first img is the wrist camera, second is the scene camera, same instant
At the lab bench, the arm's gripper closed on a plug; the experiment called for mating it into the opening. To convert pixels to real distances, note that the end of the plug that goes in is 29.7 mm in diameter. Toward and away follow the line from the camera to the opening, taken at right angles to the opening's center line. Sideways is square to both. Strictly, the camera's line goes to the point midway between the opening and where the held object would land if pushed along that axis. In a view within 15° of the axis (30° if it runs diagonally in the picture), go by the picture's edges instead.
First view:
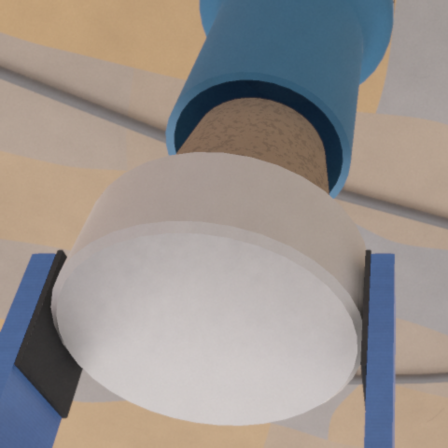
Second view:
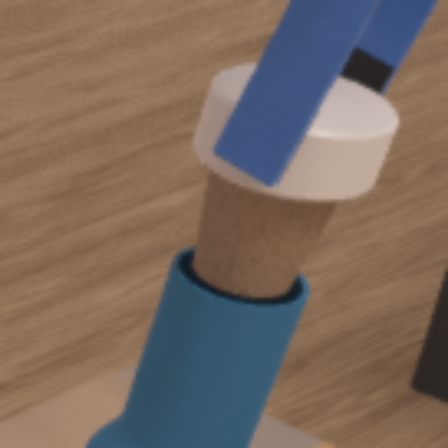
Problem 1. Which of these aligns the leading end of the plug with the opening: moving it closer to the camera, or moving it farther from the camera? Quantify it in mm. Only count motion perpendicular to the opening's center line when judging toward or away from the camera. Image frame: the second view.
closer, 0.1 mm
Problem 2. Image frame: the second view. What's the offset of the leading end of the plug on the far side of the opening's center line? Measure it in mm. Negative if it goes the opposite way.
0.1
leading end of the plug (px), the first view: (259, 154)
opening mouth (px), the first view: (259, 153)
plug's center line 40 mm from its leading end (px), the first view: (215, 324)
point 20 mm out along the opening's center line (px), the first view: (239, 227)
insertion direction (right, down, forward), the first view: [0.01, -0.66, 0.75]
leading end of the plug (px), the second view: (241, 274)
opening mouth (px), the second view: (240, 275)
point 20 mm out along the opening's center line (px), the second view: (269, 196)
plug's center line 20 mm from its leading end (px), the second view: (270, 195)
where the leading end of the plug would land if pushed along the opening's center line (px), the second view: (241, 275)
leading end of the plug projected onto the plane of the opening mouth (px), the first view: (260, 153)
